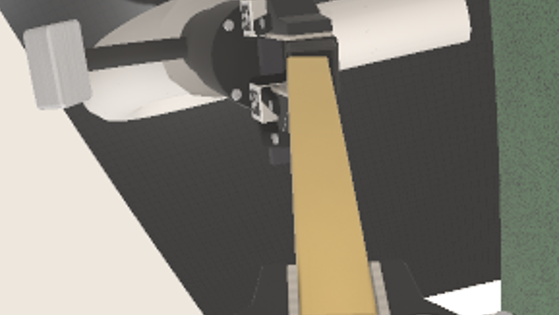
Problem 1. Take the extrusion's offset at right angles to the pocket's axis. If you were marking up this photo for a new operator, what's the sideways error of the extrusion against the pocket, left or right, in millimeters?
Left, 3 mm
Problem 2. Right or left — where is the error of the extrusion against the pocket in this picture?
Left
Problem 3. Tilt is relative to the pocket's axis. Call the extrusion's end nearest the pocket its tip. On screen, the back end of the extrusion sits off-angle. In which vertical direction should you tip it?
Up
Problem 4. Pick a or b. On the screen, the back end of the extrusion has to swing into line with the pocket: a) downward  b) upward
b
